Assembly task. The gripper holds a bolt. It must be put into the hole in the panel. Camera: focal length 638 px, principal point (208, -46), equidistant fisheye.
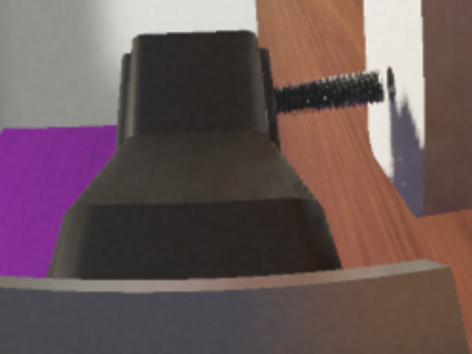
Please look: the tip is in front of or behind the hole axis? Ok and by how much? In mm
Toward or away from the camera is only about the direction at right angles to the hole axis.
0 mm
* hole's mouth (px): (390, 84)
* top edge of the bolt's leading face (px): (378, 68)
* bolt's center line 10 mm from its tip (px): (308, 96)
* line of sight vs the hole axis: 76°
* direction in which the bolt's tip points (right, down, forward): [0.99, -0.13, -0.08]
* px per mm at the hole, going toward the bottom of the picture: 7.3
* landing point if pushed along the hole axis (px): (390, 84)
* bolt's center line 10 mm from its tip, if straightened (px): (308, 93)
